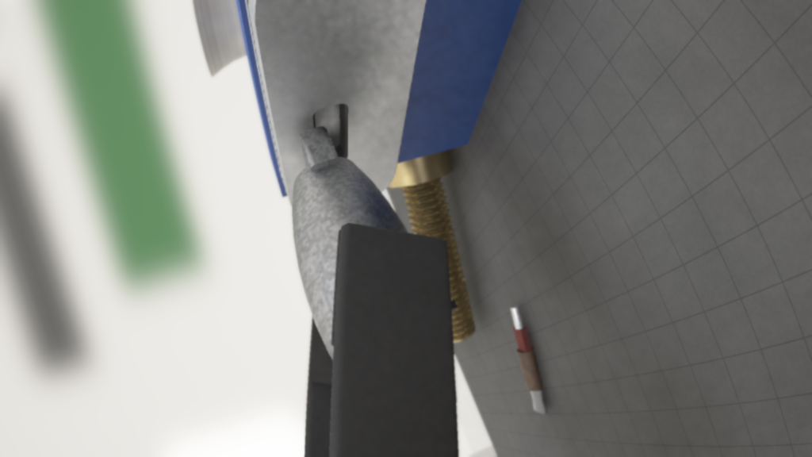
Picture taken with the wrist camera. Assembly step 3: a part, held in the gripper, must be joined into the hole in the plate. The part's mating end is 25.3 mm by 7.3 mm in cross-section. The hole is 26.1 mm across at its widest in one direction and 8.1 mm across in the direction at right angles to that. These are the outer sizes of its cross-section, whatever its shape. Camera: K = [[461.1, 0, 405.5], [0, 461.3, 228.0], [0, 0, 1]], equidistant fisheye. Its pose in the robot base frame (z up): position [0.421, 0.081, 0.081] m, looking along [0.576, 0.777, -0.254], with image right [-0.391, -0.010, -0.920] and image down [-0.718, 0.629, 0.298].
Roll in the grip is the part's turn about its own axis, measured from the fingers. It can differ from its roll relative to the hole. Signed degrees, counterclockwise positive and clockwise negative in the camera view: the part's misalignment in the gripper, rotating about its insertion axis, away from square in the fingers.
16°
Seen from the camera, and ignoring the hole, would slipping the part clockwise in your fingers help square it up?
Yes
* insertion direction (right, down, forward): [-0.38, -0.85, 0.36]
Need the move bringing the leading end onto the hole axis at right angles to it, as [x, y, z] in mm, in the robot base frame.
[-0.6, -2.2, -5.3]
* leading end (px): [316, 155]
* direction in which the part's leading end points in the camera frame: [-0.38, -0.85, 0.37]
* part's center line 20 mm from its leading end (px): [339, 215]
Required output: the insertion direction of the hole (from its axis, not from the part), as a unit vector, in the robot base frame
[0.97, -0.26, 0.00]
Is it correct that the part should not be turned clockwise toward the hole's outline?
No
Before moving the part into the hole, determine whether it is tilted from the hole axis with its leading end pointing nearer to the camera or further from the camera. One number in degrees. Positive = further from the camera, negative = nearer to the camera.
1
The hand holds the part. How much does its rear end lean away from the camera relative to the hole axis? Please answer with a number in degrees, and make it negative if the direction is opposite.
-1
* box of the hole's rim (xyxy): [315, 106, 345, 165]
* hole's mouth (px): [331, 138]
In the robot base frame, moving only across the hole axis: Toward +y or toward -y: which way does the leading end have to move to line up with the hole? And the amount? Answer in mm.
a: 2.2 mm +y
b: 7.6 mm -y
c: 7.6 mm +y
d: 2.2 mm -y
d
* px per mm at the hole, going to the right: 3.6
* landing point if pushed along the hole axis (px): [313, 148]
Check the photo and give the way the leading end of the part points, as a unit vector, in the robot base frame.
[0.97, -0.24, 0.01]
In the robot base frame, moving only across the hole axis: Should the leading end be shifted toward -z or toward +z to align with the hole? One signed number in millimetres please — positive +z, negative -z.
-5.3
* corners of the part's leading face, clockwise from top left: [298, 132], [325, 124], [331, 174], [309, 181]
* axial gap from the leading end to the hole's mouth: 2.5 mm
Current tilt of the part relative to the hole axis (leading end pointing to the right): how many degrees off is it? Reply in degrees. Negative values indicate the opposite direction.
0
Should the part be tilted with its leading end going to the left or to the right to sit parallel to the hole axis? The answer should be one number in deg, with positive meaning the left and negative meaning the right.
0
